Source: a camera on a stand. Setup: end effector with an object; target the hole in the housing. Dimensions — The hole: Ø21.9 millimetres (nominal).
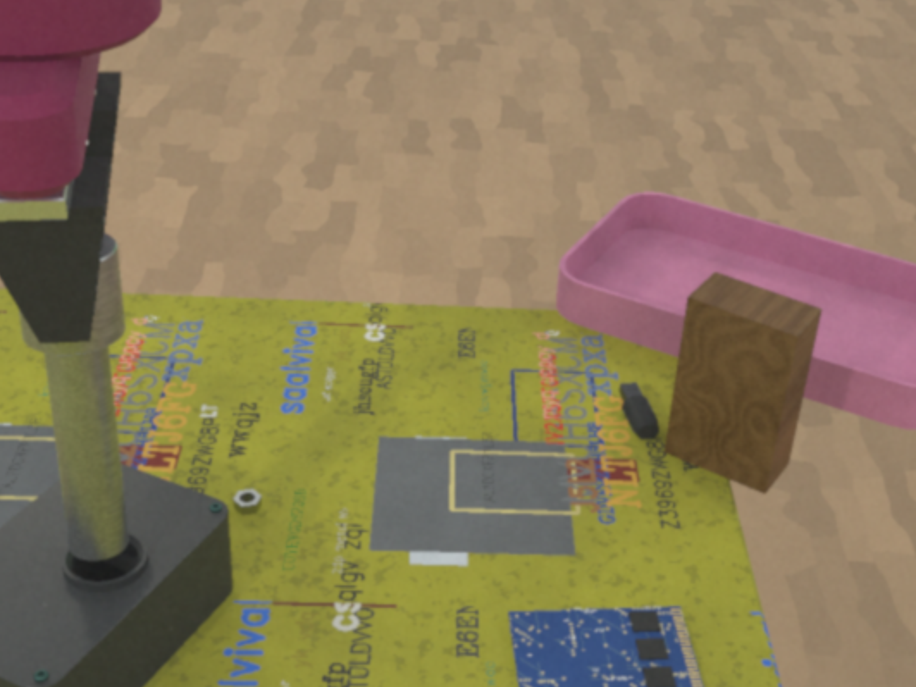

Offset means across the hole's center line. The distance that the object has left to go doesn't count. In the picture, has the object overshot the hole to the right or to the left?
It has overshot to the left.
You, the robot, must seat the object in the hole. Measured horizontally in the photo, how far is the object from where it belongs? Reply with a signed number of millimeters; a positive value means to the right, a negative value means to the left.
-1 mm
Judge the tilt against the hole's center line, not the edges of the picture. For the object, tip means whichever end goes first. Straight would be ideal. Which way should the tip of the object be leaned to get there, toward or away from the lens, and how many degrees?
Away from the lens, 5°
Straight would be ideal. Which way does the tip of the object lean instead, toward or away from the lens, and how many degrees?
Toward the lens, 5°
